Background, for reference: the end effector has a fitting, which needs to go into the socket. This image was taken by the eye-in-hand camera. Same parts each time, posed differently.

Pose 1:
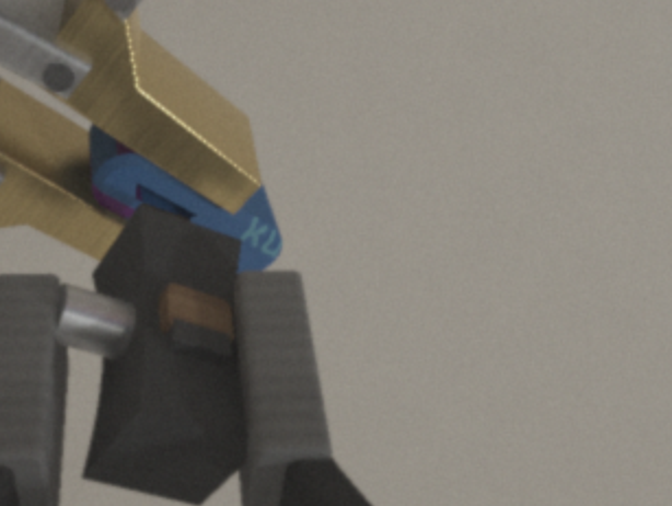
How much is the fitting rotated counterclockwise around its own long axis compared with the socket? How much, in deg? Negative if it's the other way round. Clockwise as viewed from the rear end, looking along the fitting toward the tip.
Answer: 10
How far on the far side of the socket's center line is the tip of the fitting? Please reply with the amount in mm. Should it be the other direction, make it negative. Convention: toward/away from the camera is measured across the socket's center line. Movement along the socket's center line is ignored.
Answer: -3.5
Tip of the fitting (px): (164, 213)
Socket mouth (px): (163, 204)
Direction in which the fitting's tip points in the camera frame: [-0.03, -0.67, 0.74]

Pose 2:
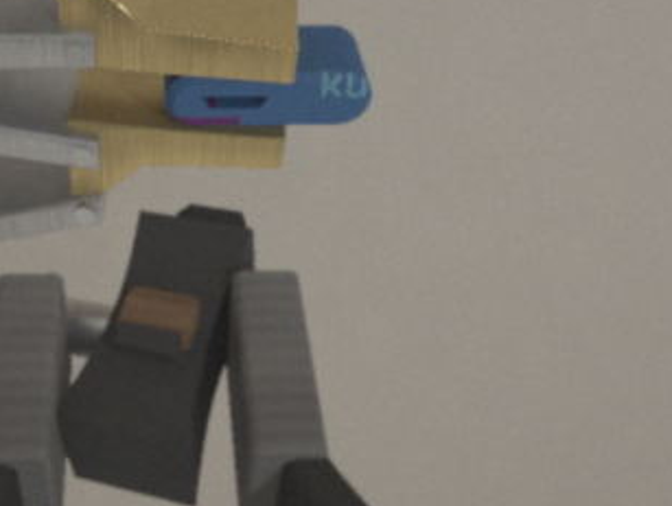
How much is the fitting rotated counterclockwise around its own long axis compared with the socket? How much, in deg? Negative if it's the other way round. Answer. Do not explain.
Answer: 6
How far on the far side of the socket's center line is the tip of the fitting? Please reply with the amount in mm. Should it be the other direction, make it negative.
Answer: -2.7
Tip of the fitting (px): (216, 210)
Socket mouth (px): (234, 102)
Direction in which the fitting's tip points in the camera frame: [0.29, -0.70, 0.65]

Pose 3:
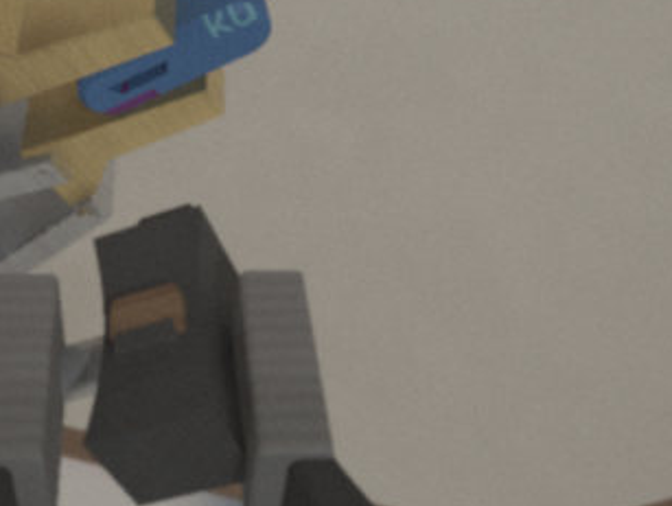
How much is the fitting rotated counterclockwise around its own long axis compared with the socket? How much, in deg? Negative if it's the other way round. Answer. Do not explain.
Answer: -6
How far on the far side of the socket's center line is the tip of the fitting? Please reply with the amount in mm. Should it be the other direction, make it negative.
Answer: 0.3
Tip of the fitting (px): (166, 213)
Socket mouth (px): (140, 79)
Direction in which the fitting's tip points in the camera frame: [-0.03, -0.67, 0.74]

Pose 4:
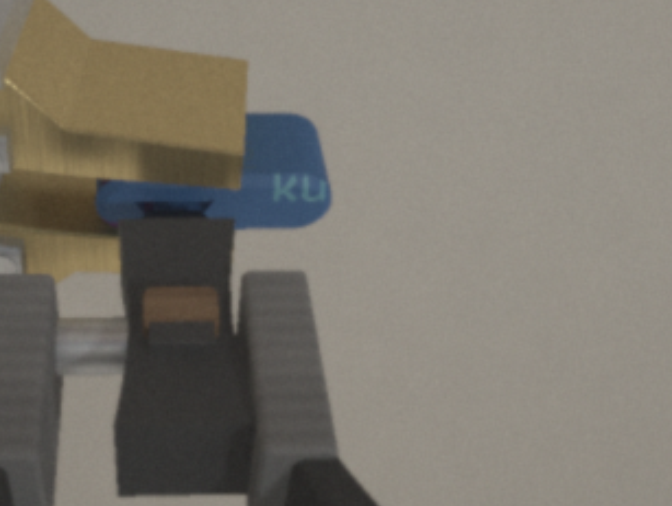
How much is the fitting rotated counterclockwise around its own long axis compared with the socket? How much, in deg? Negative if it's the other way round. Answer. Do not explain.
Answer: 0
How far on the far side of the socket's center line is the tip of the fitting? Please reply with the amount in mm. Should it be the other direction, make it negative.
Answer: 0.0
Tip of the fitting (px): (174, 213)
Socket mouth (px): (174, 207)
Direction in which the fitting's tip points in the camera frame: [-0.03, -0.67, 0.74]

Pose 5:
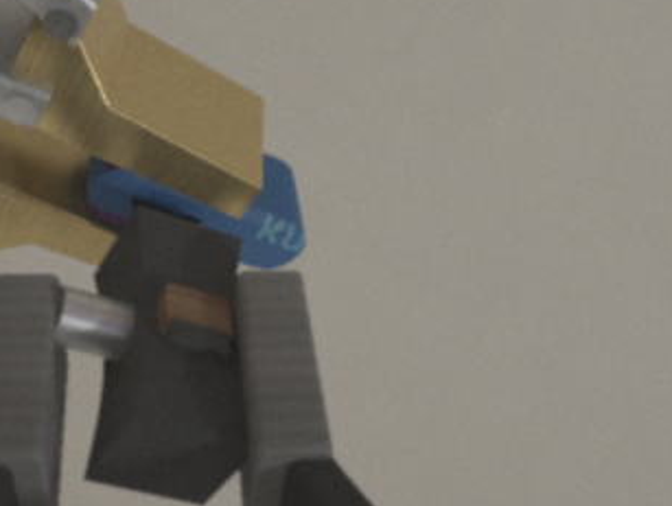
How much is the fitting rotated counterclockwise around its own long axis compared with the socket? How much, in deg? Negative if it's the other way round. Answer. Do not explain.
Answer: 0
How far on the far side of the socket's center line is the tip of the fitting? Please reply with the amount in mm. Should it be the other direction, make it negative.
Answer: -0.2
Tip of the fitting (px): (165, 213)
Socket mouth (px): (164, 214)
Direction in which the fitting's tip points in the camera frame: [-0.03, -0.67, 0.74]

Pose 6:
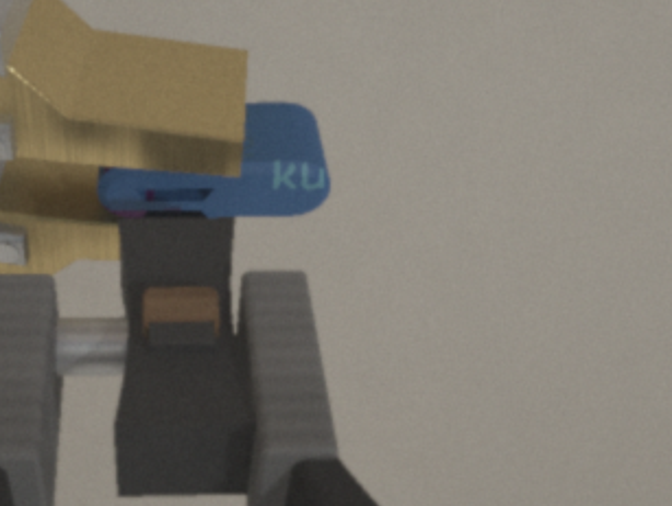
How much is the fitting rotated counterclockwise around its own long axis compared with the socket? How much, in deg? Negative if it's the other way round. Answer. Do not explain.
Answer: 0
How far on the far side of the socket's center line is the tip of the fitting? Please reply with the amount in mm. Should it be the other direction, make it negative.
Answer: 0.1
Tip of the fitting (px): (174, 213)
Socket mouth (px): (174, 195)
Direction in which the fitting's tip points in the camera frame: [-0.03, -0.67, 0.74]

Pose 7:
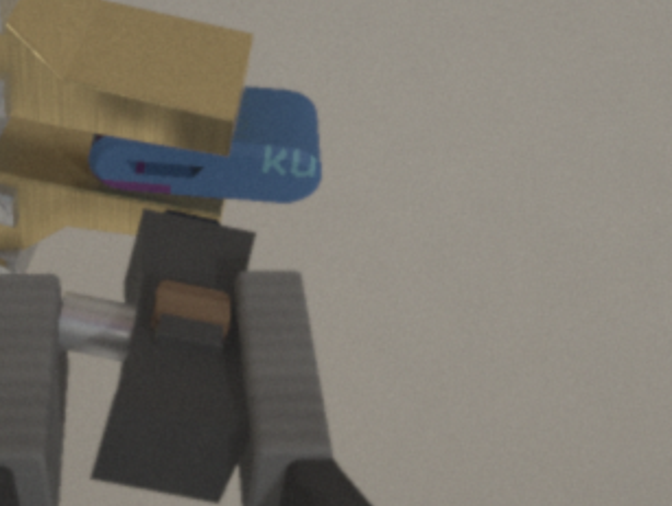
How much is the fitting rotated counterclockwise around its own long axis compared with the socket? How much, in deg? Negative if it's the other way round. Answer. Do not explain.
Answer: -9
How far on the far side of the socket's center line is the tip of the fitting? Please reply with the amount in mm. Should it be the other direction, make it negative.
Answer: 3.4
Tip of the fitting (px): (191, 217)
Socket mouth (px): (164, 169)
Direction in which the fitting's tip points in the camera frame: [0.08, -0.64, 0.77]
